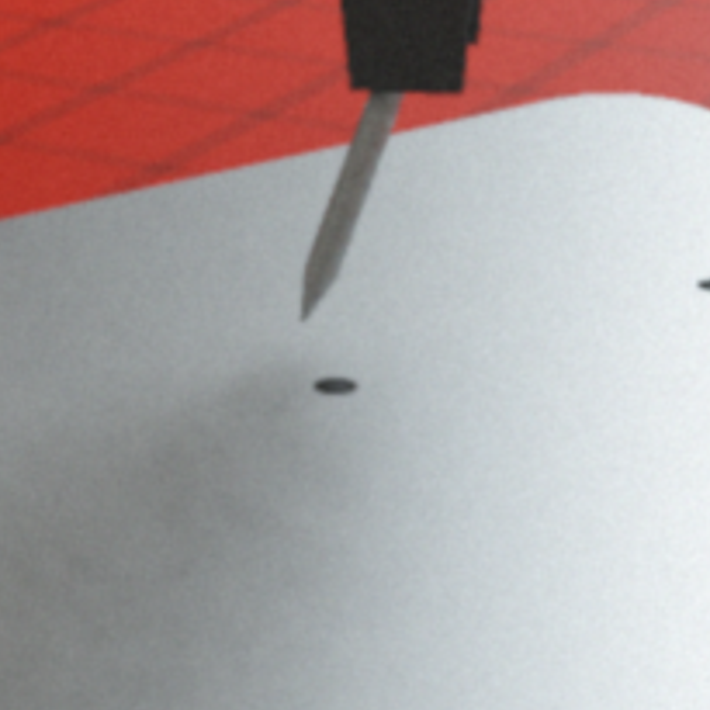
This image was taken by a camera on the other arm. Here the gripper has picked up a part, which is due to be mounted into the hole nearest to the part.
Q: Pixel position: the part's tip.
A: x=302, y=321
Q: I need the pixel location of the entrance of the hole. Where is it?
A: x=335, y=386
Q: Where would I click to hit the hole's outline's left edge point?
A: x=312, y=386
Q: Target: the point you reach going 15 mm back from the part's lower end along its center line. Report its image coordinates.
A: x=363, y=156
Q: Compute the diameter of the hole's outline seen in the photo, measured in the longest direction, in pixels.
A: 45
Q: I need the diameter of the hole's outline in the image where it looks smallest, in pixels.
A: 18
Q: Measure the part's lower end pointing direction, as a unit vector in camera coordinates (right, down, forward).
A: [-0.36, 0.92, -0.16]
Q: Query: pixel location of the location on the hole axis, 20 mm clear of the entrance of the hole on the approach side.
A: x=333, y=152
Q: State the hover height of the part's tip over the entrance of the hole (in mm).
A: 2.3
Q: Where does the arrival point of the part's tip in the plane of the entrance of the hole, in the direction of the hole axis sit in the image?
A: x=302, y=347
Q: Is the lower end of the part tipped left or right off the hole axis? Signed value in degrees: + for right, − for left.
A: -20.7
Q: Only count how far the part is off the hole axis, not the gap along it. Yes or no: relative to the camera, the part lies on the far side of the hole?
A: Yes
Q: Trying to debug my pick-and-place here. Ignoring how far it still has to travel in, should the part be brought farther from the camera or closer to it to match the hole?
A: Closer
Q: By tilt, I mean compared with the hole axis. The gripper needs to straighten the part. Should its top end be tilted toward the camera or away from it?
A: toward
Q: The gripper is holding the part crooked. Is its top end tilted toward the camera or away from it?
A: away
